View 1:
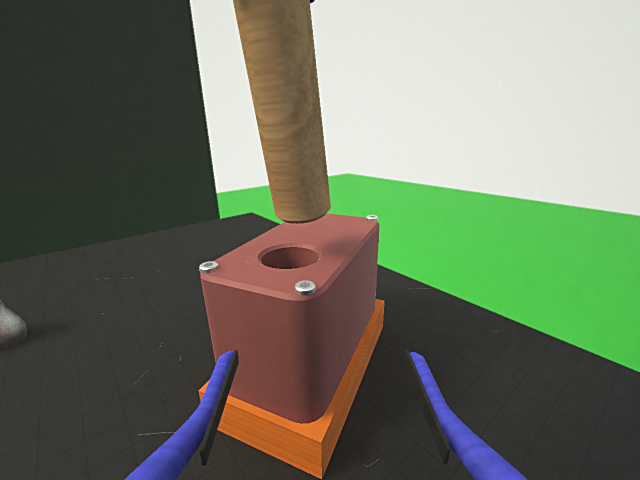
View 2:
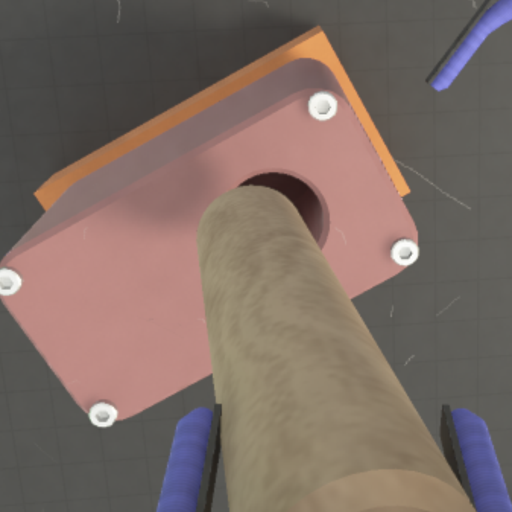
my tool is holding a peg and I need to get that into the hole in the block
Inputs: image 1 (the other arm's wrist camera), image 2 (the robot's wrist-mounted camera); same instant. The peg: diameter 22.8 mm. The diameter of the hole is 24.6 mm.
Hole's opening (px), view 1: (290, 254)
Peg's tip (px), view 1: (303, 213)
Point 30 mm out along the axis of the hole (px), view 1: (286, 184)
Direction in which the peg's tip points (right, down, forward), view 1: [0.11, 0.88, 0.46]
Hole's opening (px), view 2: (273, 222)
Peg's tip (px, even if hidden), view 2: (249, 234)
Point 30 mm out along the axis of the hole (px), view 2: (272, 274)
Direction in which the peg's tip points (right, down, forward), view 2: [-0.21, -0.19, 0.96]
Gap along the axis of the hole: 18.1 mm
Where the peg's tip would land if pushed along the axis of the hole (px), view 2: (252, 206)
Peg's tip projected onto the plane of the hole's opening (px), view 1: (305, 254)

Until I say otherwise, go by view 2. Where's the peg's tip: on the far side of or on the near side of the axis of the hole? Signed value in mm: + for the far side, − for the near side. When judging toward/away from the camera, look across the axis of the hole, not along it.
-3.8

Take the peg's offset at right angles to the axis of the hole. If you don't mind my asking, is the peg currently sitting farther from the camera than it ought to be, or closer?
closer

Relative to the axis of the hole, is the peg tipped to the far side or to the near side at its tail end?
Near side

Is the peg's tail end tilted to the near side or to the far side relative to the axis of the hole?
Near side

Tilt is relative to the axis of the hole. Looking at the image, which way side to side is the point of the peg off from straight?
Left

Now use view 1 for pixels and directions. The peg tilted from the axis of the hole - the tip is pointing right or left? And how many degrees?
Right, 6°
